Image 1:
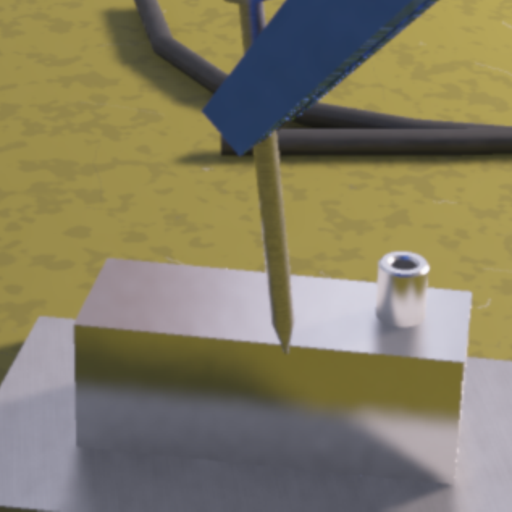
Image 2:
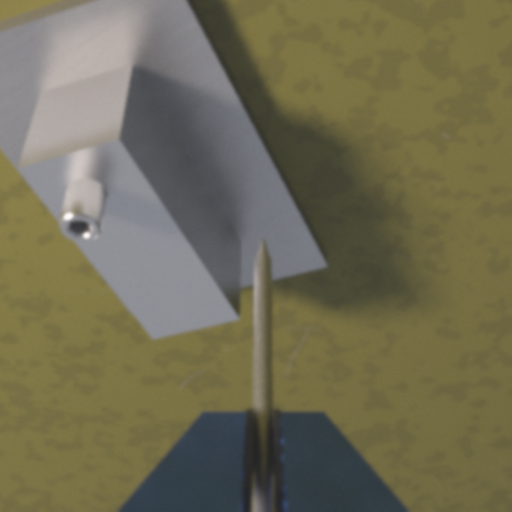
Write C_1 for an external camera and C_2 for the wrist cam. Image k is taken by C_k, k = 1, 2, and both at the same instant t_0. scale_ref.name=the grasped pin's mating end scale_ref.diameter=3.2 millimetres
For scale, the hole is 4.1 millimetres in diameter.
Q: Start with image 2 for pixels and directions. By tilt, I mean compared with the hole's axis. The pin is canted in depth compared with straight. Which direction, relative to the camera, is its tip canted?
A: Toward the camera
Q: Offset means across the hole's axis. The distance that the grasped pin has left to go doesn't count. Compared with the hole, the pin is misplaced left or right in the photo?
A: Right
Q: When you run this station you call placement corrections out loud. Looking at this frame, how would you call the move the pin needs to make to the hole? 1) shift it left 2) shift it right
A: 1
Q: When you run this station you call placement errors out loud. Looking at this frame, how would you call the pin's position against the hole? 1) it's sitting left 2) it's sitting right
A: 2
